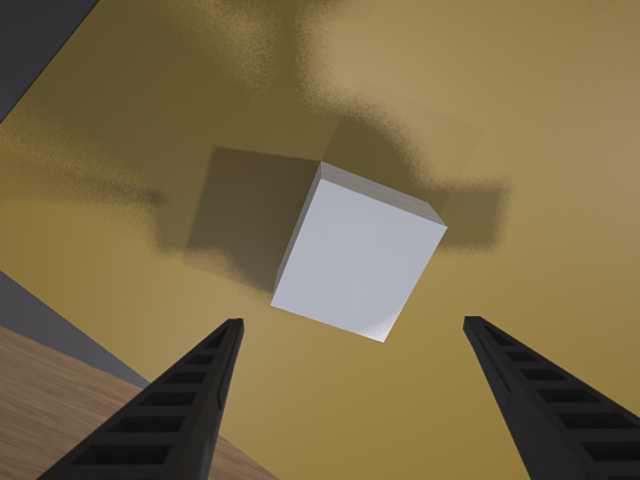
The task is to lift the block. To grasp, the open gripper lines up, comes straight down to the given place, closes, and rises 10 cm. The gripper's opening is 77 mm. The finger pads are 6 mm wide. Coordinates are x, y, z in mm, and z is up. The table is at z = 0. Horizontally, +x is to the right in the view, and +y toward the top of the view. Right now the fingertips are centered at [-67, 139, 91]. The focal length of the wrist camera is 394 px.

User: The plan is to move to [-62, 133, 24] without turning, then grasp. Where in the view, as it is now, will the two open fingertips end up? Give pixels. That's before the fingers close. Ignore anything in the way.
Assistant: [278, 257] and [428, 255]

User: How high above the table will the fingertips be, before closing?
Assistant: 24 mm

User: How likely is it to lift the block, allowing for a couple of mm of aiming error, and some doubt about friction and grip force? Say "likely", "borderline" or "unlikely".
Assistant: likely
